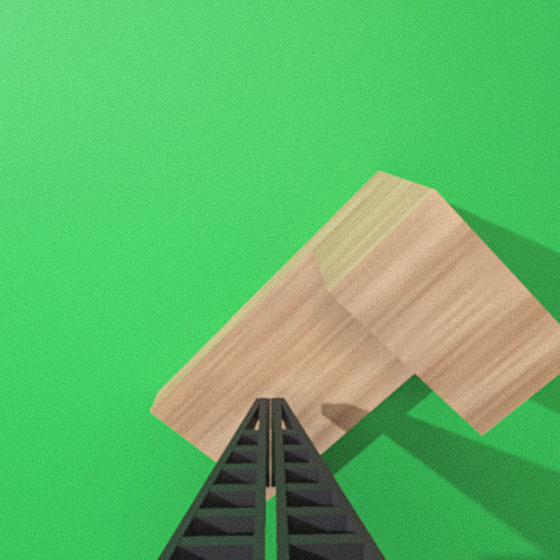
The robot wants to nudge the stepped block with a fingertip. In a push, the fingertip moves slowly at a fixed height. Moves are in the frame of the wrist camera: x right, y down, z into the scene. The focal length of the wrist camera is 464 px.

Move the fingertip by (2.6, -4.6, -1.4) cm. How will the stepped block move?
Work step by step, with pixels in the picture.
The push goes from (270, 403) to (366, 246).
In the picture, it goes mostly up.
The center of mass is at (366, 325). Projected to the push's height, it's at (373, 339).
The push's line passes left of the center of mass.
Pushing up, left of the center of mass, turns it clockwise.
Answer: It slides, and turns clockwise by about 15° (seen from above).

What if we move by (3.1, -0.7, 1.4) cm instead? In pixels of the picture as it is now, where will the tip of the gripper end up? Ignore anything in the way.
(364, 371)

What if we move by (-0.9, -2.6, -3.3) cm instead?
(226, 325)

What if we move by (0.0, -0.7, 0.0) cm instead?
(270, 380)

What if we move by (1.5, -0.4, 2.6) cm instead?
(314, 373)
